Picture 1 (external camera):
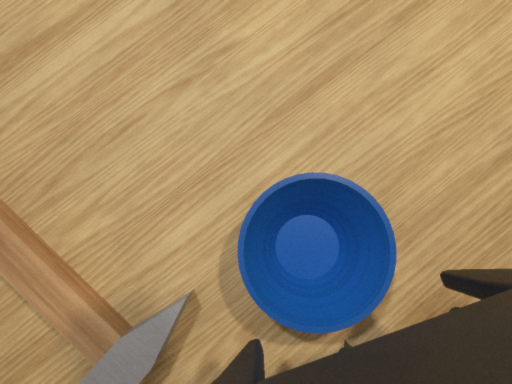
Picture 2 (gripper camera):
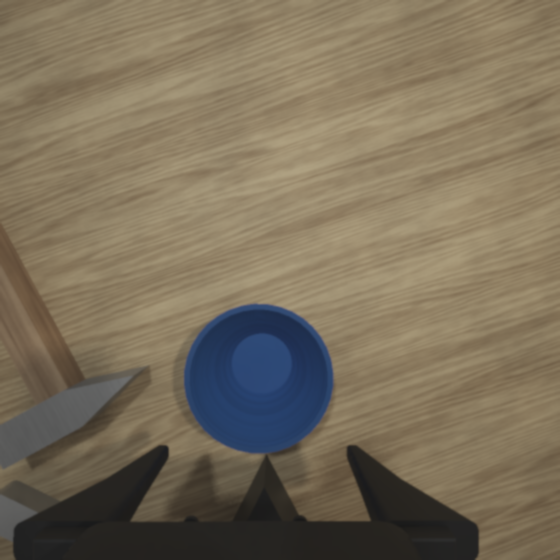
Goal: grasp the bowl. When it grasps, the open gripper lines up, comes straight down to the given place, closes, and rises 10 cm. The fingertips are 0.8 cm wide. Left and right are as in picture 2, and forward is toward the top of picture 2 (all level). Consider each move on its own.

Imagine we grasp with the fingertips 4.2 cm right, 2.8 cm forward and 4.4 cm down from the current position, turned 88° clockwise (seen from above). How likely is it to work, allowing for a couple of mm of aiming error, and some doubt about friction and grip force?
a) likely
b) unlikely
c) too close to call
b

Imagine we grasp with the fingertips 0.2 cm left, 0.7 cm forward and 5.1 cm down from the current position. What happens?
It's held firmly, and lifts cleanly.

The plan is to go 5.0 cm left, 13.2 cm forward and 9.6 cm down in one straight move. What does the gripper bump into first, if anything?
The bowl

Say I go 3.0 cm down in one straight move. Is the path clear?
Yes

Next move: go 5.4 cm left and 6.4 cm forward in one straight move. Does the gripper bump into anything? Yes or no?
No
